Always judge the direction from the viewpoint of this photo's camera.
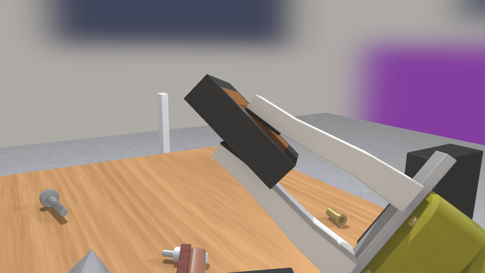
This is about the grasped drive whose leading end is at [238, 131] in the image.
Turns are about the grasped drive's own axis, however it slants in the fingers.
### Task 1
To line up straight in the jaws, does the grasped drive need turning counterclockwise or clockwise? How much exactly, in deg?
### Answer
Counterclockwise, 9 deg

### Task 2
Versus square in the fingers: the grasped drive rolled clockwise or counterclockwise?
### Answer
Clockwise
